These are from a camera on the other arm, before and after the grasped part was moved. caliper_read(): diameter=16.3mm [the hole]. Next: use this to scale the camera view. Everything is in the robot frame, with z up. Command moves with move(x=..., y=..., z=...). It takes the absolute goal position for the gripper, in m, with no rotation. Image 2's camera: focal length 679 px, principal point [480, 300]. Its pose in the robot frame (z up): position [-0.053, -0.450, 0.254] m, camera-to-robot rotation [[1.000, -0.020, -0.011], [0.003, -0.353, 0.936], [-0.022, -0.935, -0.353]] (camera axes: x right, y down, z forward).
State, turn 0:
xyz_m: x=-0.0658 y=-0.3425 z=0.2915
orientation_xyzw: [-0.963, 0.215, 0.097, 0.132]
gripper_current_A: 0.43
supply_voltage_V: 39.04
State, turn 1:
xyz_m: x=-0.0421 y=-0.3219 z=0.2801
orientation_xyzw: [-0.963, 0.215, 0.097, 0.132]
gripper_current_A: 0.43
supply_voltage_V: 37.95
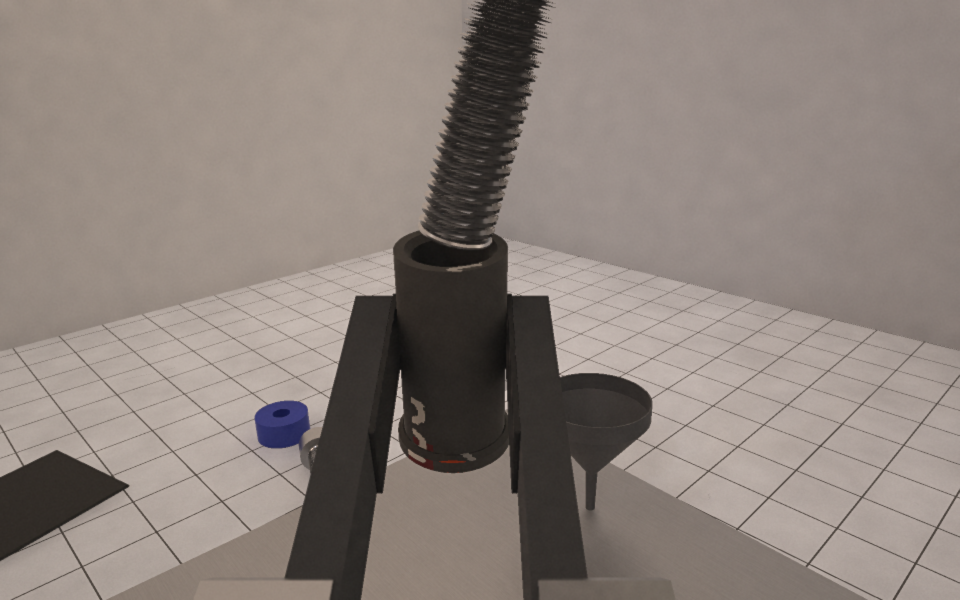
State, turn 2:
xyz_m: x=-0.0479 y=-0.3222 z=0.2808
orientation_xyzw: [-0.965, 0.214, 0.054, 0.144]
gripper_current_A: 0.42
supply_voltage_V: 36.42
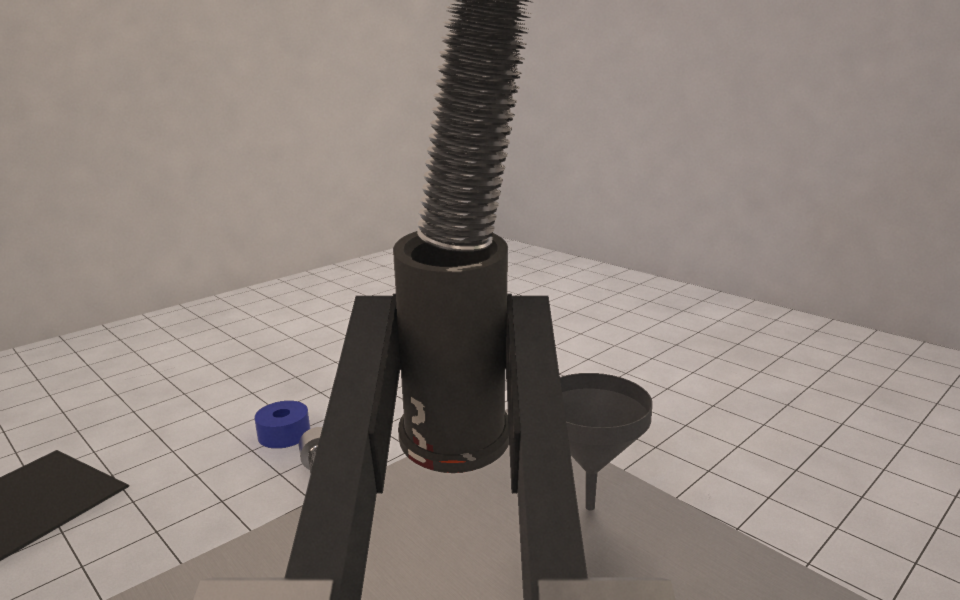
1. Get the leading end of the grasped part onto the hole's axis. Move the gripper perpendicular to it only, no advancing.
move(x=-0.0486, y=-0.3237, z=0.2806)
